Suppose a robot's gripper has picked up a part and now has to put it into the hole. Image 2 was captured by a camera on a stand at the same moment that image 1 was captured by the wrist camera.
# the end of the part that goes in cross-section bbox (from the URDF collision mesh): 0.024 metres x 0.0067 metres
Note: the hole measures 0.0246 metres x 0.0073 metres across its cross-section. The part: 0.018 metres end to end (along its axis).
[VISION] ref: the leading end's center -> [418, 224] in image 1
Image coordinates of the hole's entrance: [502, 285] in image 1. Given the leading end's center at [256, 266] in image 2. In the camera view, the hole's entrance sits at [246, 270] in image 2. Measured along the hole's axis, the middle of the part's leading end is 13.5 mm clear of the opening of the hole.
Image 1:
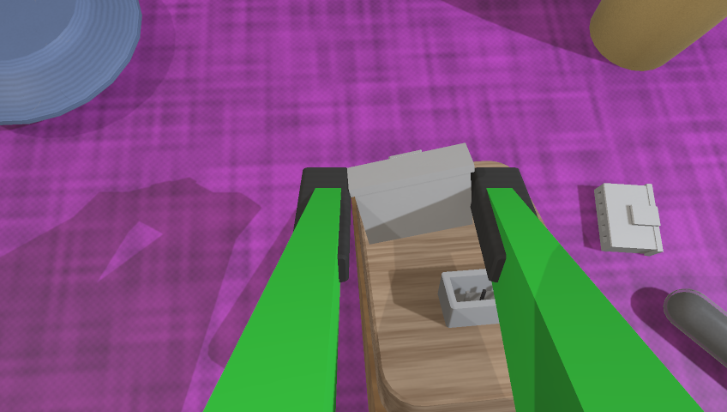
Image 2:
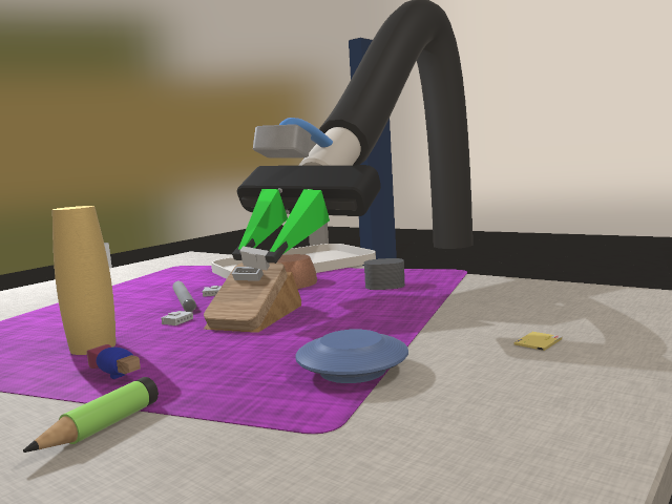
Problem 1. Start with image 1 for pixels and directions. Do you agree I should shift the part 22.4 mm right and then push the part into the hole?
Not yet. Swing the part's back end 11° right and 5° away from the camera, pivoting on its leading end. Then make that move, and guide it straight in.

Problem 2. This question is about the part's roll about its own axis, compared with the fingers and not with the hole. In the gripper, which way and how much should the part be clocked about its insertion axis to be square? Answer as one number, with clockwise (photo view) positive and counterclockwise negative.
5°

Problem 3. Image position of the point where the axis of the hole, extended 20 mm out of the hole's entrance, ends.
[523, 229]

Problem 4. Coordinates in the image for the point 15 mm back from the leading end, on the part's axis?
[410, 177]

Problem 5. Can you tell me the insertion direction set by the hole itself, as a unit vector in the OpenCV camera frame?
[0.00, 0.71, 0.70]

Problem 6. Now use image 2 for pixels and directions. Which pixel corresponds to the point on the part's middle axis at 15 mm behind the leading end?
[254, 253]

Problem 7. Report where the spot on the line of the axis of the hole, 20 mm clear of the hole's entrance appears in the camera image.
[239, 254]

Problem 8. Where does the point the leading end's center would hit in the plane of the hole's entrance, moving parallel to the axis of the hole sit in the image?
[260, 277]

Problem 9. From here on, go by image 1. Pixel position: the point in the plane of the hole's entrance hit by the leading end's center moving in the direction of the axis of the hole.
[413, 261]

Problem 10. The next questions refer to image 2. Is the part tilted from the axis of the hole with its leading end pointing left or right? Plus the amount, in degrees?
Left, 9°

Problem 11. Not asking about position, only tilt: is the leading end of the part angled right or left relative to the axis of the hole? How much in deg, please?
Left, 9°
